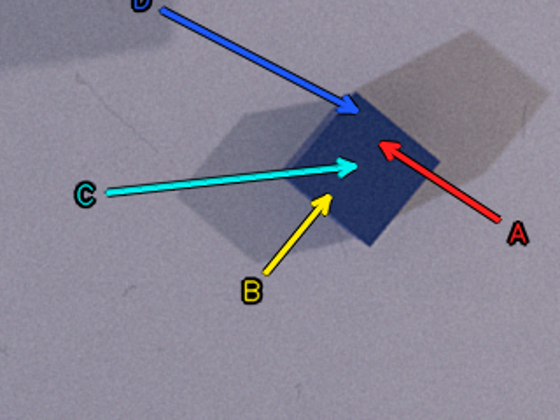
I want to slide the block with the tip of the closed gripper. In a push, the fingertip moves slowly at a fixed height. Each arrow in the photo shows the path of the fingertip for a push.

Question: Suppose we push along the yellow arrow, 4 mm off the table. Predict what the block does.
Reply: It slides along with almost no turn.
